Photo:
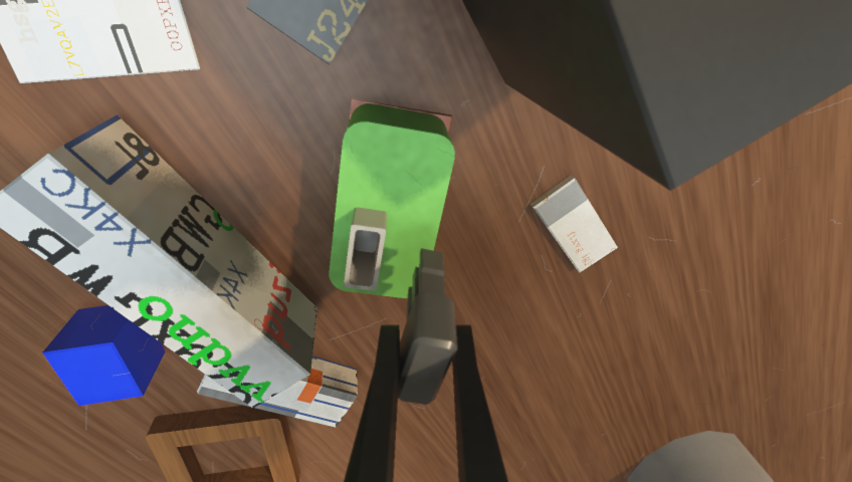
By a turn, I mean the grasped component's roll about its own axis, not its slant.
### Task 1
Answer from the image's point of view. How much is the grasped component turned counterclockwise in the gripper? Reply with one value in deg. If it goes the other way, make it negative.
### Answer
-14
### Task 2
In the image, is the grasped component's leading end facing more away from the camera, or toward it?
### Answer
Away
